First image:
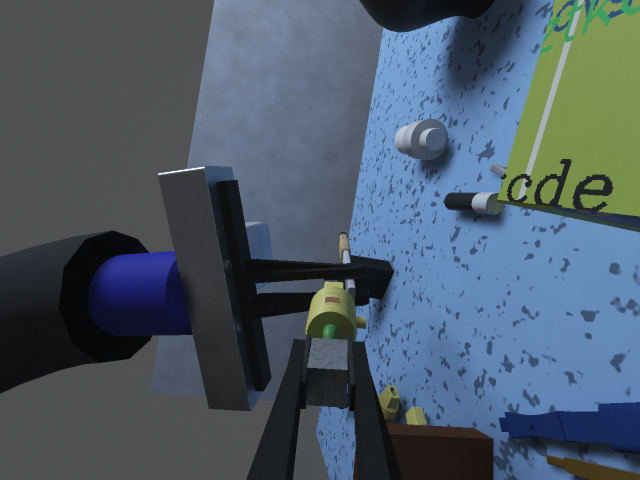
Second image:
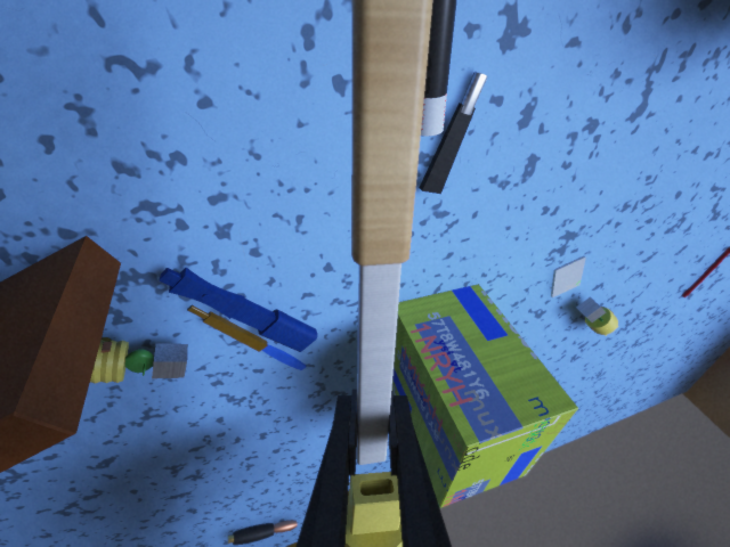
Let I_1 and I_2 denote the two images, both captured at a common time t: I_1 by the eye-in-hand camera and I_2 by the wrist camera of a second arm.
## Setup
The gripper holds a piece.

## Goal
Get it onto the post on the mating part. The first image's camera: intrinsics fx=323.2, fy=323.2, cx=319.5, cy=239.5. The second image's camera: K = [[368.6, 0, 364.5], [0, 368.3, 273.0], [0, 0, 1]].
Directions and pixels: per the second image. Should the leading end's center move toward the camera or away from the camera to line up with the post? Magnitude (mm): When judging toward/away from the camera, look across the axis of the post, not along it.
8 mm away

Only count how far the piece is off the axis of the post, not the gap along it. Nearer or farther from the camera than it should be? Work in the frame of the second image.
nearer

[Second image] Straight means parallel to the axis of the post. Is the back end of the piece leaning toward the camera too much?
Yes

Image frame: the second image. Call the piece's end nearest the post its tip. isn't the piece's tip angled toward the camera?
no

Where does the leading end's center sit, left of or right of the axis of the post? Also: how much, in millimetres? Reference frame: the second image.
2 mm right

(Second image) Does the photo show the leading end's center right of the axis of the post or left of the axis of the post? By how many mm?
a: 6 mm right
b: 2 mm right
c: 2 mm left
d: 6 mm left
b
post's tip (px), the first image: (351, 295)
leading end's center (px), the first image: (333, 295)
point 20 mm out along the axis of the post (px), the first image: (354, 315)
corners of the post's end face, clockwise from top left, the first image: (348, 287), (355, 287), (354, 304), (347, 303)
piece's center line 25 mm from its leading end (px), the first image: (331, 324)
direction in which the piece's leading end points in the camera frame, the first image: [0.08, -0.29, 0.96]
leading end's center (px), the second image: (376, 487)
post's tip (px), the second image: (371, 457)
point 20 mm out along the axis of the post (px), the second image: (369, 496)
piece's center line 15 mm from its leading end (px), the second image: (372, 519)
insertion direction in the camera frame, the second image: [0.02, -0.87, -0.50]
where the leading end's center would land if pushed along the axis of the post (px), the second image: (376, 485)
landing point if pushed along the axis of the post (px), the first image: (333, 294)

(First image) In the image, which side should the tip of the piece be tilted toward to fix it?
Left

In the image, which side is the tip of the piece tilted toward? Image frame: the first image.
Right
